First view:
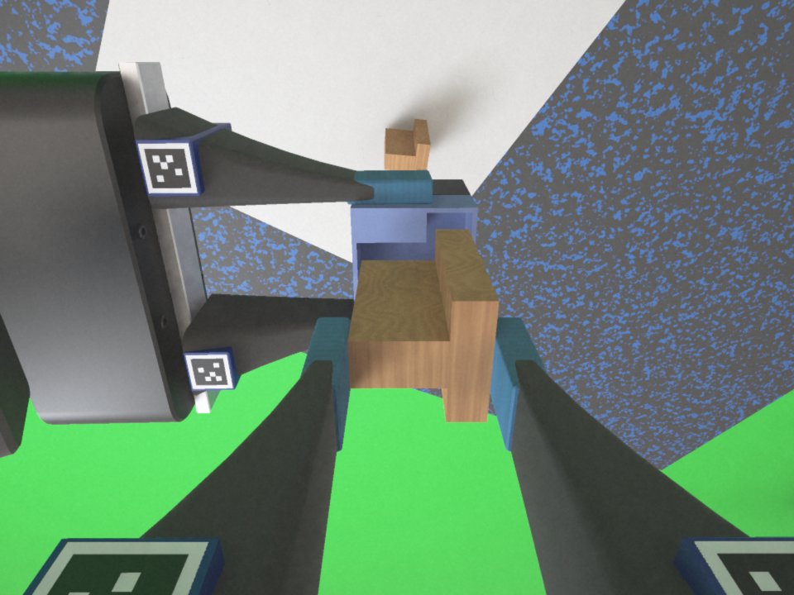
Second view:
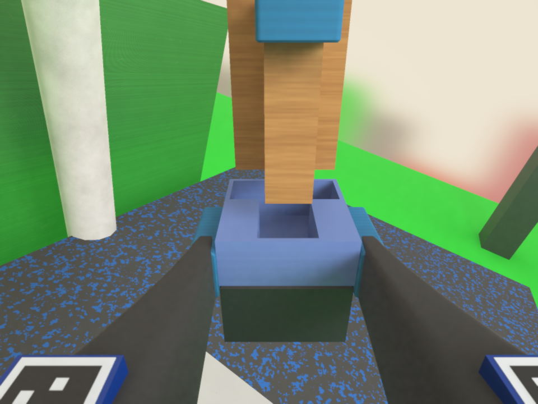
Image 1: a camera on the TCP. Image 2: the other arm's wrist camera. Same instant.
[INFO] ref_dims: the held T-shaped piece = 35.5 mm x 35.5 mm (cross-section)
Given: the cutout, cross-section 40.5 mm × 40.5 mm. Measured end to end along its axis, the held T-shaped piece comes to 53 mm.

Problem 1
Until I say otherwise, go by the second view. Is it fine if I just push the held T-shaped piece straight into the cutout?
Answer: Yes. It's lined up and straight, so slide it straight in.
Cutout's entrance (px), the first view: [413, 267]
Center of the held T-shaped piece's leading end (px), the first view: [414, 279]
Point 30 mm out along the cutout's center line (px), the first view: [416, 304]
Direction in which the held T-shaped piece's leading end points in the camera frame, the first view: [0.00, -0.44, 0.90]
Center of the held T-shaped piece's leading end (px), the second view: [285, 178]
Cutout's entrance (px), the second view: [285, 205]
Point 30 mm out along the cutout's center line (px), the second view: [287, 121]
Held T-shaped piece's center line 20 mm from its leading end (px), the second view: [287, 119]
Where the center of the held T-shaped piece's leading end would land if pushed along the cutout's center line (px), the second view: [285, 205]
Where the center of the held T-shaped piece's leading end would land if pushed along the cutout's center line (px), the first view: [413, 267]
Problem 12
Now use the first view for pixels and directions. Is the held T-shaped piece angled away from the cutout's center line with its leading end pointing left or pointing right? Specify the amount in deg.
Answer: 0 degrees
